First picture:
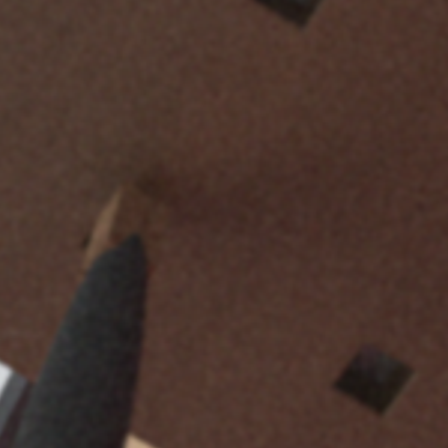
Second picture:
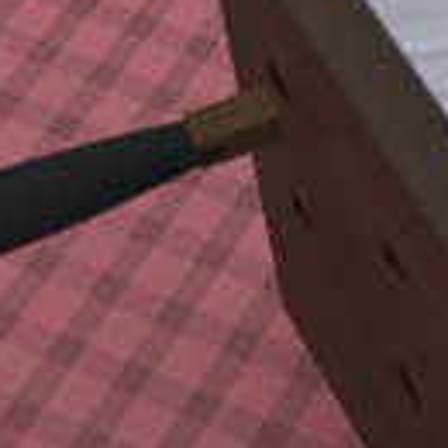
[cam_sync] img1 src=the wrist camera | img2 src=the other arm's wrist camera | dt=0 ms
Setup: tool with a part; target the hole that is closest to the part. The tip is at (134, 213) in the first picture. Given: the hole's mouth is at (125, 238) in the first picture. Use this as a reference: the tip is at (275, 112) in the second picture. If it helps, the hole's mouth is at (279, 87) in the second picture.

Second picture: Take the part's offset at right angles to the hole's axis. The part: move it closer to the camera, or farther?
Farther
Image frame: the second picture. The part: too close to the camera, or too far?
Too close
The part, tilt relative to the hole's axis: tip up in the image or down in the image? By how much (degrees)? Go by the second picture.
Down, 4°
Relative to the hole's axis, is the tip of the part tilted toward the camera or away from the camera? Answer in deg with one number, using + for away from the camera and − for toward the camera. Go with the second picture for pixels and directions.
-3
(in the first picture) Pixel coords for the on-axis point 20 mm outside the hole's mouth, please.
(95, 371)
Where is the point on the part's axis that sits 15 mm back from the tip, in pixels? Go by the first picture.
(104, 323)
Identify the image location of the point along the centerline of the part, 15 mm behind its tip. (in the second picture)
(129, 165)
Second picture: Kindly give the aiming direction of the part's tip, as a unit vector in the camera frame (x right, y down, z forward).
[0.90, -0.33, 0.28]
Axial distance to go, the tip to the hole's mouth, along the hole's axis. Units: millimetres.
1.9 mm
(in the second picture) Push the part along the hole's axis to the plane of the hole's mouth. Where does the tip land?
(292, 104)
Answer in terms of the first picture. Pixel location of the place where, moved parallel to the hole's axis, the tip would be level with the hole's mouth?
(137, 202)
